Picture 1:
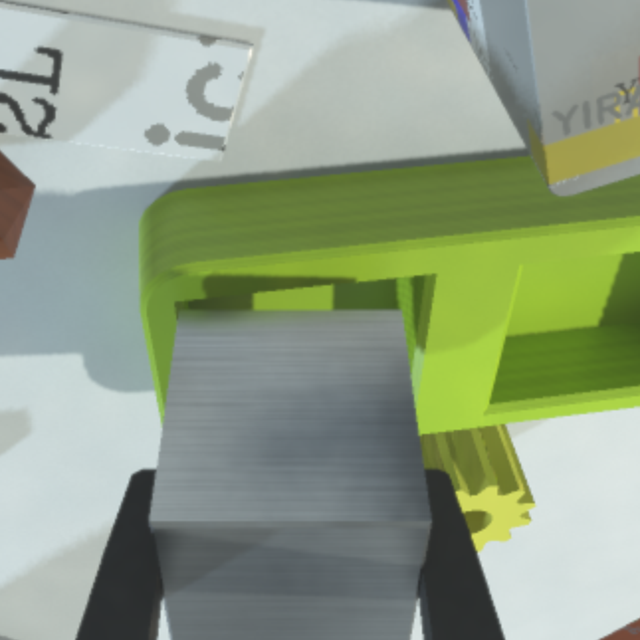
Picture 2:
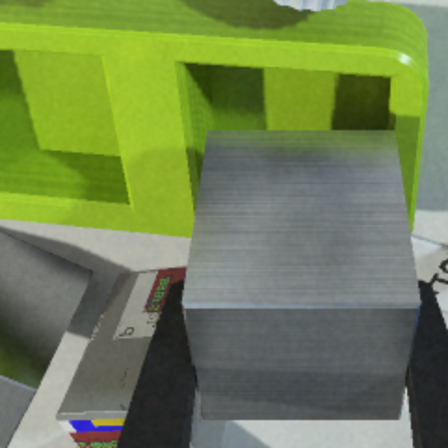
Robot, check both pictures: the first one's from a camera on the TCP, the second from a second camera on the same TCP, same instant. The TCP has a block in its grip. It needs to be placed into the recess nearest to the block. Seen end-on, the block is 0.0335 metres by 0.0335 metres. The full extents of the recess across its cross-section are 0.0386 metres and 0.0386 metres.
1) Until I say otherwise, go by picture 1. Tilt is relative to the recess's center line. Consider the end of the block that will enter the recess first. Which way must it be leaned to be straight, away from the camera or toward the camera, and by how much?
Toward the camera, 5°
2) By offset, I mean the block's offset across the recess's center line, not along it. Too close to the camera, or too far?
Too close.
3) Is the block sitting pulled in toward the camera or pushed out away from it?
Pulled in toward the camera, 5 mm.
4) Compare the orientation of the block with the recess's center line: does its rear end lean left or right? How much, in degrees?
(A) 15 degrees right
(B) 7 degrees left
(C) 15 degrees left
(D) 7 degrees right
B
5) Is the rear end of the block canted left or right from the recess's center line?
Left
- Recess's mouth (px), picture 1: [306, 369]
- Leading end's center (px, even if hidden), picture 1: [290, 381]
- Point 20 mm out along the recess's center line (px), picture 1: [326, 472]
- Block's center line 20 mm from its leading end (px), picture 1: [290, 487]
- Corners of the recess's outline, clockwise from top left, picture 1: [183, 306], [427, 280], [407, 420], [202, 446]
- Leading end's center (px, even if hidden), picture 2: [301, 191]
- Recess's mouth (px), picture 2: [287, 154]
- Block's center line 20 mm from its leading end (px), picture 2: [301, 278]
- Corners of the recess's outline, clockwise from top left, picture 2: [182, 66], [391, 81], [379, 232], [200, 215]
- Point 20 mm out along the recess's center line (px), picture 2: [269, 229]
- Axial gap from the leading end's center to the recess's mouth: 5 mm
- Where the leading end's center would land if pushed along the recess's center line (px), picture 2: [304, 172]
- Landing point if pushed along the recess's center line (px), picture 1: [286, 355]
